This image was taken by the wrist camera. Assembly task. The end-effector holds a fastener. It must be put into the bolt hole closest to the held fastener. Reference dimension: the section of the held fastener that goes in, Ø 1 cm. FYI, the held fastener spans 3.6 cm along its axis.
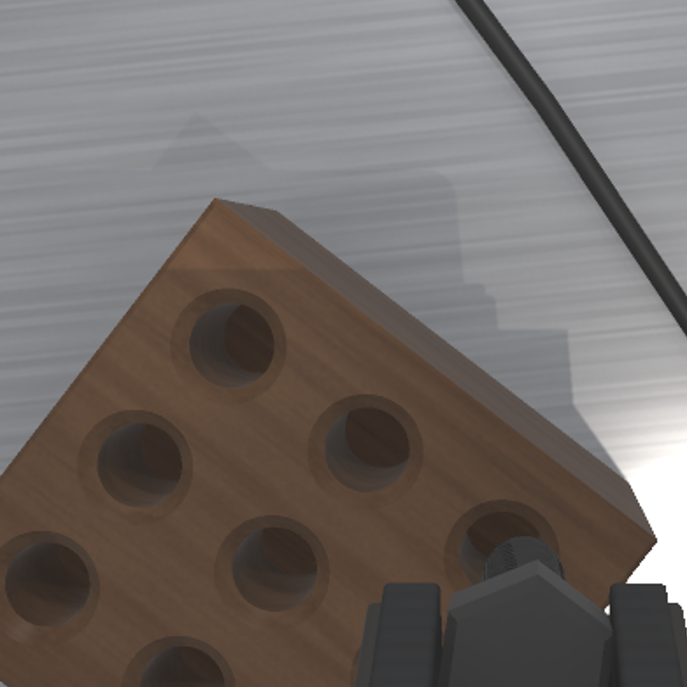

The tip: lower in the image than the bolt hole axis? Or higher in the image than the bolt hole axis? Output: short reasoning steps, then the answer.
Tip at [523, 576], bolt hole at [502, 557]
Gap along the axis ≈ 5.4 mm
Pushed straight in, it lands at [523, 565]
Its miss has a component of 7.4 px down in the image
Scale that way ≈ 7.97 px/mm
Offset = 7.4 / 7.97 = 0.9 mm
Answer: Lower
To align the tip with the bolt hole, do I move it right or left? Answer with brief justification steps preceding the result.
Tip at [523, 576], bolt hole at [502, 557]
Gap along the axis ≈ 5.4 mm
Pushed straight in, it lands at [523, 565]
Its miss has a component of 21.5 px right
Scale that way ≈ 8.0 px/mm
Offset = 21.5 / 8.0 = 2.7 mm
Answer: Left
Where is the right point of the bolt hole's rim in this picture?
[544, 557]
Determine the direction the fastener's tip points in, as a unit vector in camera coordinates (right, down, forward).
[0.01, -0.01, 1.00]
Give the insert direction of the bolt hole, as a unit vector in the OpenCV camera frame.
[0.00, -0.01, 1.00]
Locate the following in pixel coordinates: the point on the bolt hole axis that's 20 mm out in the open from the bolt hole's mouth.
[500, 601]
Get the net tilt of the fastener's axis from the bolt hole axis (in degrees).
0°
